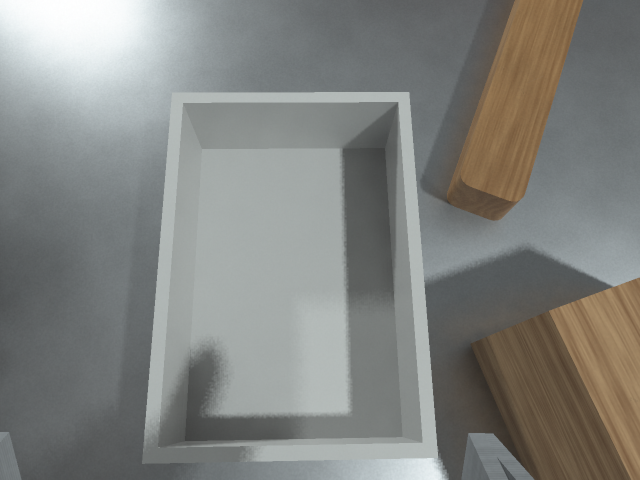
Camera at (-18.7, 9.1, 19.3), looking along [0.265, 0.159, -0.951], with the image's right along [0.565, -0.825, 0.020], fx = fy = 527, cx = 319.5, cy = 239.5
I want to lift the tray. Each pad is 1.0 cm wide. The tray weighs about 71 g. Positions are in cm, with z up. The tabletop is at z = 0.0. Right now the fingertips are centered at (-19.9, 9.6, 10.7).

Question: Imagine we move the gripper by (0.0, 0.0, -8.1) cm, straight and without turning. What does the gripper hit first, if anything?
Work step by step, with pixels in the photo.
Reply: Path of the gripper's tip: (241, 457) to (275, 434)
Height above the table: 10.7 cm to 2.6 cm
After 6.9 cm, a finger hits the tray at (393, 450).
Answer: The tray

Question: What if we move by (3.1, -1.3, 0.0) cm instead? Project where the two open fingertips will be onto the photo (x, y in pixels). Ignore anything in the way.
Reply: (214, 331) and (627, 334)
